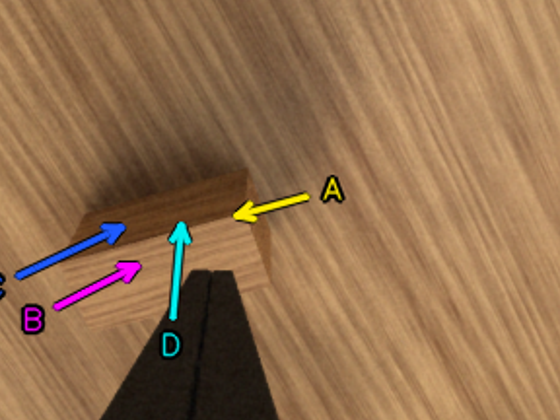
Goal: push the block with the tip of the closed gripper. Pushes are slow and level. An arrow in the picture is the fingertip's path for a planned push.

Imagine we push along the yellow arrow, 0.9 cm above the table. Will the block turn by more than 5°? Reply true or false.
false
